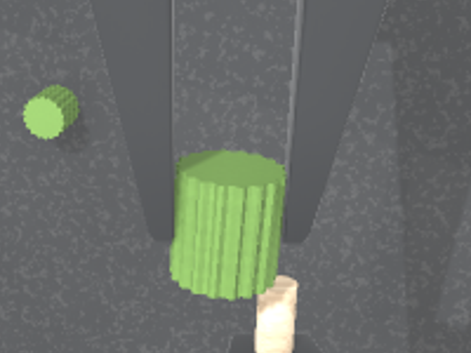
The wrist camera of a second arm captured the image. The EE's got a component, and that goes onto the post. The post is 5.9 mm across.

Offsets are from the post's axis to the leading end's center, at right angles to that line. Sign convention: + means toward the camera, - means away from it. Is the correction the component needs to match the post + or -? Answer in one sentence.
The correction is -.
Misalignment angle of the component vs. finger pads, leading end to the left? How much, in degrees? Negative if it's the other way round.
3
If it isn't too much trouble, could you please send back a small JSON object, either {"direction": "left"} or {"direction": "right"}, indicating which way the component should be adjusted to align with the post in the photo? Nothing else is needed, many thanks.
{"direction": "right"}
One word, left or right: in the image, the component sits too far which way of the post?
left
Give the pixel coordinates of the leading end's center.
(223, 274)
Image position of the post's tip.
(278, 283)
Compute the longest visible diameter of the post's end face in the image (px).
39 px
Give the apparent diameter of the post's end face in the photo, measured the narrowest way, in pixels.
17 px
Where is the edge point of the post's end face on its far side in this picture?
(277, 275)
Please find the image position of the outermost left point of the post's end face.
(258, 282)
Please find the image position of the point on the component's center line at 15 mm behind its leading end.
(231, 176)
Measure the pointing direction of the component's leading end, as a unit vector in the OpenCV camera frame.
[-0.08, 0.88, 0.47]
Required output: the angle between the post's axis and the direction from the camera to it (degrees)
64 degrees
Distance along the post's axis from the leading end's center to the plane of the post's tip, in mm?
3.3 mm
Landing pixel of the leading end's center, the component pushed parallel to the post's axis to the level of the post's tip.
(222, 294)
